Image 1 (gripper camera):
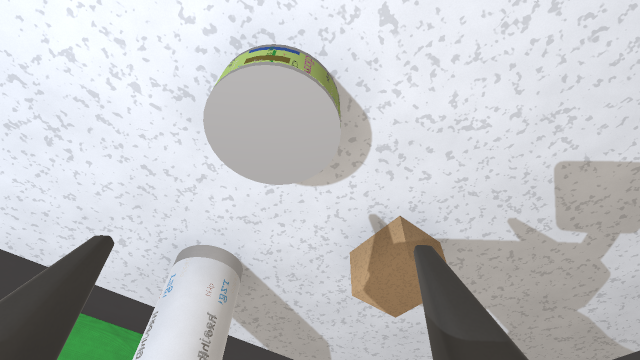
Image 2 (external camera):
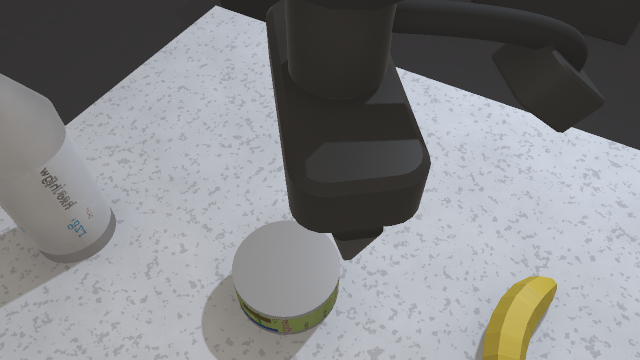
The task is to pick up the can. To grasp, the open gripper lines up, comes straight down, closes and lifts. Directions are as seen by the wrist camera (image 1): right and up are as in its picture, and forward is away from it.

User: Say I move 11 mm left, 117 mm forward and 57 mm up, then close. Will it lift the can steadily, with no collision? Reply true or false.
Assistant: true

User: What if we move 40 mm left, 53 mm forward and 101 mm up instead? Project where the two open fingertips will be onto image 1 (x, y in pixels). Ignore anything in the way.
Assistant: (94, 0) and (295, 5)

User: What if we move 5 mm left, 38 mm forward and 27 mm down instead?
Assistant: (156, 288) and (378, 295)

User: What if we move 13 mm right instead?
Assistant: (155, 240) and (457, 249)

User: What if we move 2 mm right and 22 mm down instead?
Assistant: (118, 310) and (421, 319)
